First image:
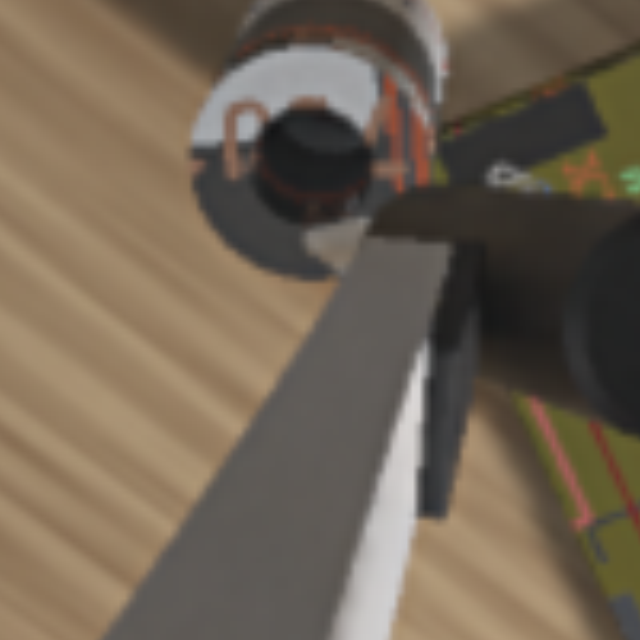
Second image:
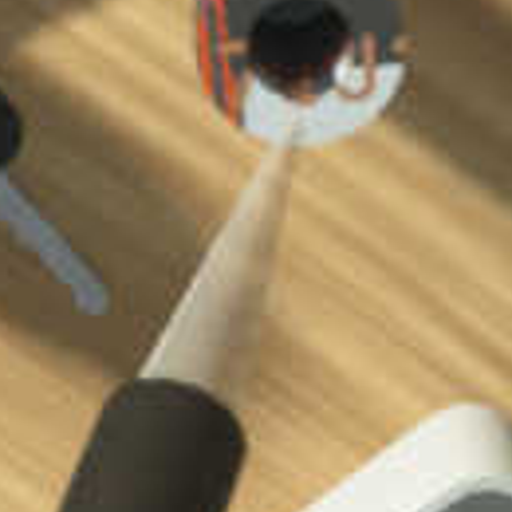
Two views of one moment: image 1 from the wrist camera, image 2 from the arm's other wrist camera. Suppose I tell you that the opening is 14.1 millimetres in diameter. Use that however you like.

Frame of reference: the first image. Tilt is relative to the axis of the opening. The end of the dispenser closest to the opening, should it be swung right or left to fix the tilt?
It should be swung right.
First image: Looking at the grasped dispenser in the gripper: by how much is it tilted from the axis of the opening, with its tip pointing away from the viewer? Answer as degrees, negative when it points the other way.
17
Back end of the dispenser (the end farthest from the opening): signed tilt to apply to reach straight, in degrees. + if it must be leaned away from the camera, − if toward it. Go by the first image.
17°
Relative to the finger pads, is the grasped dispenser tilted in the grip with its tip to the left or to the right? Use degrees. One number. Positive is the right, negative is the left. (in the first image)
-18
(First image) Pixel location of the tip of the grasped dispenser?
(313, 239)
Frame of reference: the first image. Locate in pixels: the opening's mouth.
(310, 165)
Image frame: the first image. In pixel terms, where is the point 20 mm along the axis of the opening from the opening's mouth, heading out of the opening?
(296, 214)
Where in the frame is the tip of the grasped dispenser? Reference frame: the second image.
(294, 125)
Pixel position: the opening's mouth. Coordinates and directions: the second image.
(300, 48)
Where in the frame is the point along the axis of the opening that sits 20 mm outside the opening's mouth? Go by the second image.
(310, 98)
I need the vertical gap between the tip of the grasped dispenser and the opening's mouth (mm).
29.3 mm
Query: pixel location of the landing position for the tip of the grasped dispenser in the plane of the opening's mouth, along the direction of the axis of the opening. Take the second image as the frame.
(281, 48)
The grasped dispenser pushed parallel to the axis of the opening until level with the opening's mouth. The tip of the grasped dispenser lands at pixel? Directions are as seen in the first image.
(333, 166)
